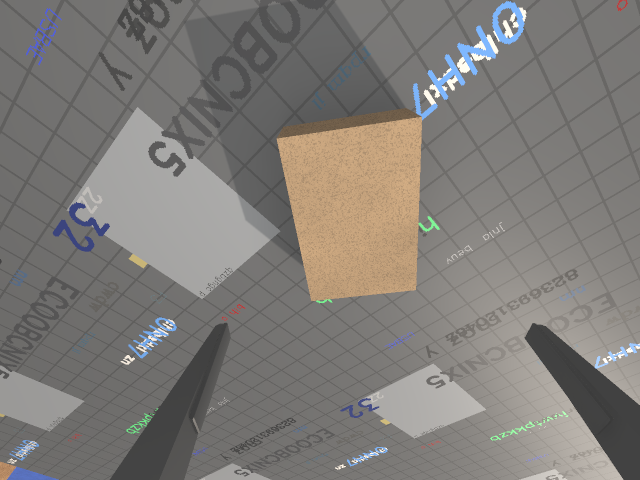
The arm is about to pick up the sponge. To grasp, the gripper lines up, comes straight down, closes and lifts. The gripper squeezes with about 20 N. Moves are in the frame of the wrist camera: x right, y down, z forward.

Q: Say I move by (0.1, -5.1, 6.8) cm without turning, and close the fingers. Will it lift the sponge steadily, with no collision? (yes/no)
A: yes

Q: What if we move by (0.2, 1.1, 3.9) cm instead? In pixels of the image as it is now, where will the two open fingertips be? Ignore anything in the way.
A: (258, 328) and (473, 328)

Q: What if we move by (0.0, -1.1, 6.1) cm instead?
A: (264, 275) and (449, 276)

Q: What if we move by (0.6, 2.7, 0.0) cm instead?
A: (246, 408) and (544, 408)

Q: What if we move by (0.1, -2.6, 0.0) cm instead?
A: (231, 254) and (529, 254)
